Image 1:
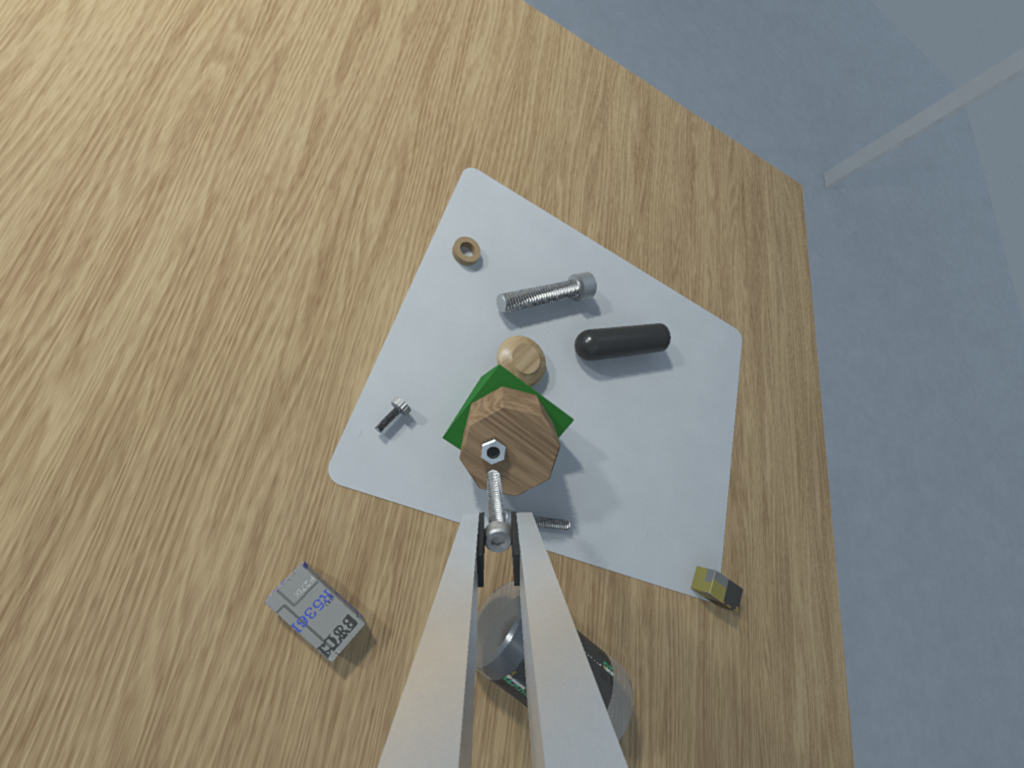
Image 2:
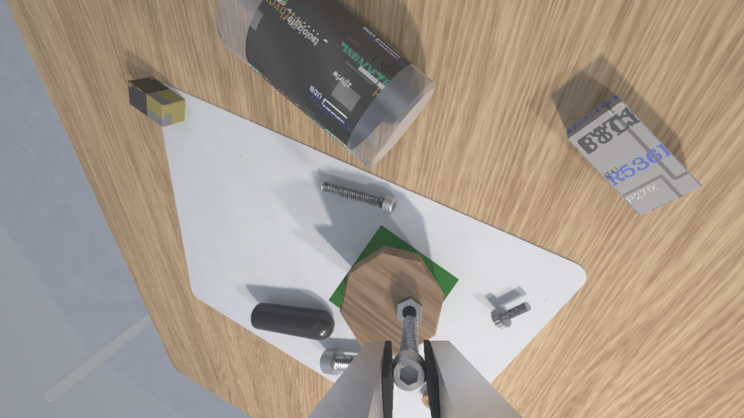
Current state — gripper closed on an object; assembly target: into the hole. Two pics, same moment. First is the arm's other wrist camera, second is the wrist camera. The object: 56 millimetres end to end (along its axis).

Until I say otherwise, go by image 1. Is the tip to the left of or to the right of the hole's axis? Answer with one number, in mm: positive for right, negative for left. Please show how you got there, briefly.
Tip at (493, 475), hole at (493, 452)
Gap along the axis ≈ 24.5 mm
Pushed straight in, it lands at (493, 455)
Its miss has a component of 0.3 px right
Scale that way ≈ 1.59 px/mm
Offset = 0.3 / 1.59 = 0.2 mm
Final answer: 0.2
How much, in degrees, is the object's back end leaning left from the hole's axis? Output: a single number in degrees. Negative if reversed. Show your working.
Tip at (493, 475)
50 mm back along its center line: (497, 532)
If it were straight, that would be at (493, 533)
The difference has a component of 4.3 px right
At about 2.22 px/mm, that's 4.3 / 2.22 = 1.9 mm
Its back end leans asin(1.9 / 50) = 2° that way, so its tip points left
Final answer: -2
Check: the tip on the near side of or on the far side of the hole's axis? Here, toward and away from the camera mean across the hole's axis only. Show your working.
Image 1: tip at (493, 475), hole at (493, 452)
Image 2: tip at (410, 322), hole at (409, 312)
Let g be the gap along the axis, d the offset away from image 1's camera, and s the offset to the right in image 1
s ≈ 0.2 mm
In image 1 it looks 13.1 mm out along the axis: 0.45 g + 0.89 d = 13.1
In image 2 it looks 4.8 mm out along the axis: 0.28 g - 0.96 d - 0.05 s = 4.8
Solving: g = 24.7 mm, d = 2.2 mm
Final answer: far side
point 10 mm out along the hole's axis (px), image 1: (493, 460)
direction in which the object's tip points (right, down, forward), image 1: [-0.08, -0.29, 0.95]
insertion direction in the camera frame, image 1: [-0.04, -0.29, 0.95]
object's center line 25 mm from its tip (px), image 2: (409, 341)
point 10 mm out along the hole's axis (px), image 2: (409, 318)
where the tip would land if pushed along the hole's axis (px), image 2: (408, 309)
